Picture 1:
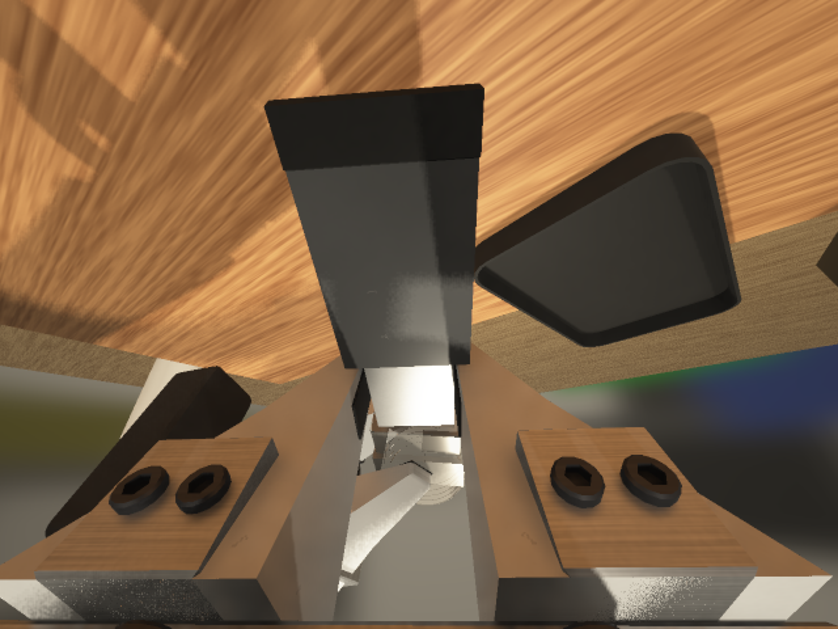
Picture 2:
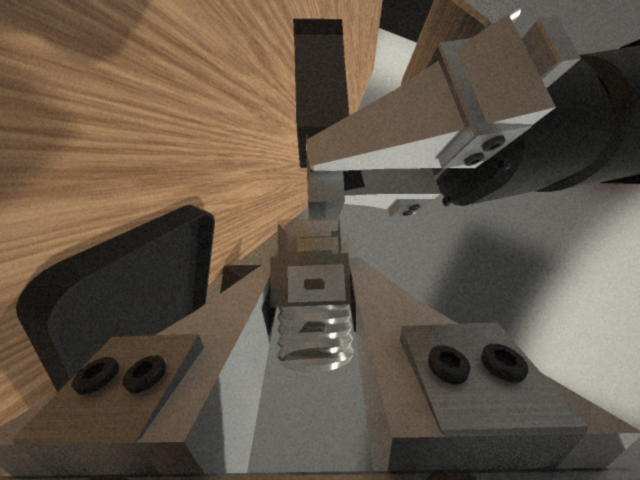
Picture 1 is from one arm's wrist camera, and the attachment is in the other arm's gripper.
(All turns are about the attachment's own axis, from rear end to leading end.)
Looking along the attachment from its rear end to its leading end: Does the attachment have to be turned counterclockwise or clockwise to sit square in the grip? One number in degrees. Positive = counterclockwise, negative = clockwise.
0
